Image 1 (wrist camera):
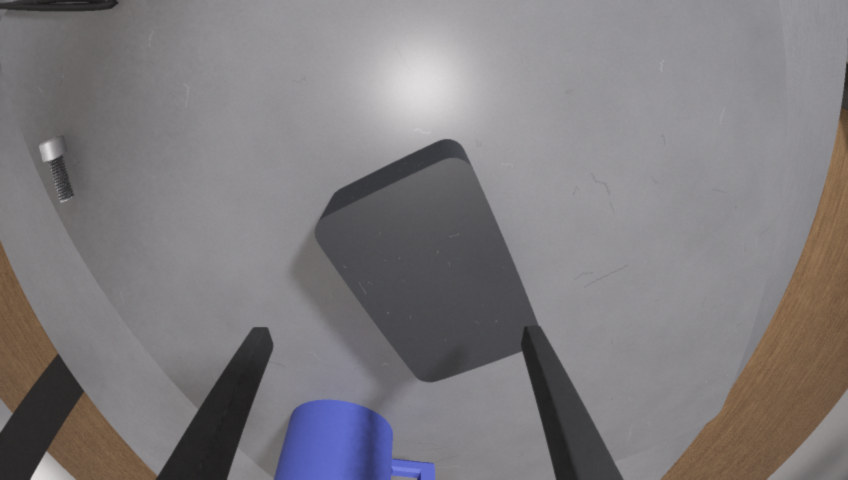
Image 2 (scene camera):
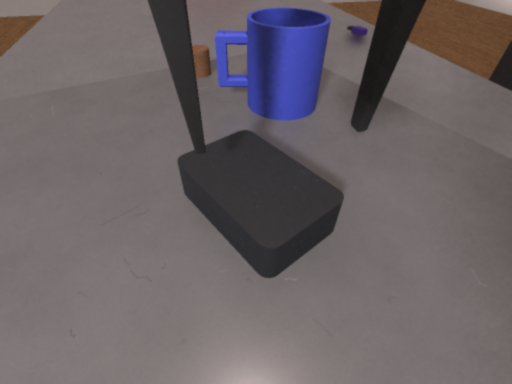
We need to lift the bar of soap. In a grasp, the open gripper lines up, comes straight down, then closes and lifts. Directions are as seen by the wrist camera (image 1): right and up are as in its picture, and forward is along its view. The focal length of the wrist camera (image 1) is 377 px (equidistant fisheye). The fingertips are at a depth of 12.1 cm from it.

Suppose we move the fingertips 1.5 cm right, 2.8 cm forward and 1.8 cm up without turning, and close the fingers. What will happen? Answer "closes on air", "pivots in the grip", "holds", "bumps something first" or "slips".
holds

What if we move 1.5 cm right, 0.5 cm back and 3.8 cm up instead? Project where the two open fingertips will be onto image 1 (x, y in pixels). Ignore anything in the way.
(304, 225) and (573, 221)
